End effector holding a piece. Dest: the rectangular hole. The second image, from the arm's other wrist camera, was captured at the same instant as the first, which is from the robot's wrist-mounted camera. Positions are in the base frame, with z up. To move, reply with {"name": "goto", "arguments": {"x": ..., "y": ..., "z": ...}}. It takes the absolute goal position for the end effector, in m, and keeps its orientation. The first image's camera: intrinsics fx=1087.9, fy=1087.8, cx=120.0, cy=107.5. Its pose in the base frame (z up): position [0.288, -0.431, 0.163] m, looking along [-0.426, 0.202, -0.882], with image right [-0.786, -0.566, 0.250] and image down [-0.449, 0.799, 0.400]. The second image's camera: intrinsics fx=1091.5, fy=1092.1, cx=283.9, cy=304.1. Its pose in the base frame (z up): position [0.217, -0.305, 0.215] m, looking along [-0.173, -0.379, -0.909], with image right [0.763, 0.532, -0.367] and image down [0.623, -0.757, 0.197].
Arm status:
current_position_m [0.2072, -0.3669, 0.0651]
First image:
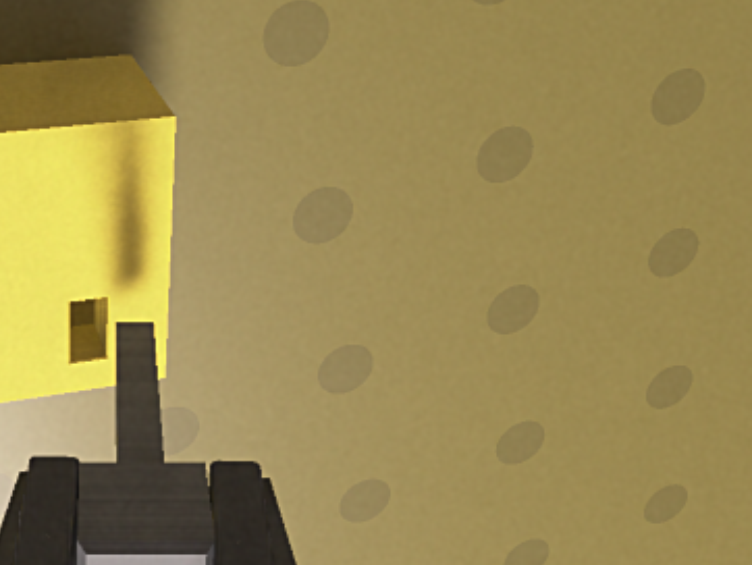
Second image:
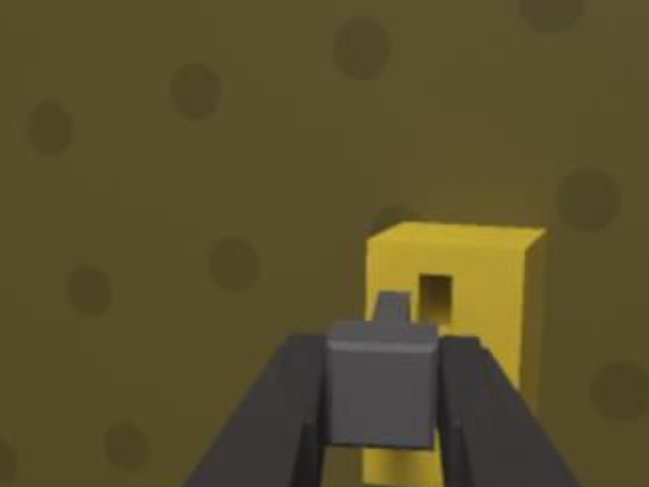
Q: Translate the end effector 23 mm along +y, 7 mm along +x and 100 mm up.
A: {"name": "goto", "arguments": {"x": 0.2142, "y": -0.3439, "z": 0.1651}}
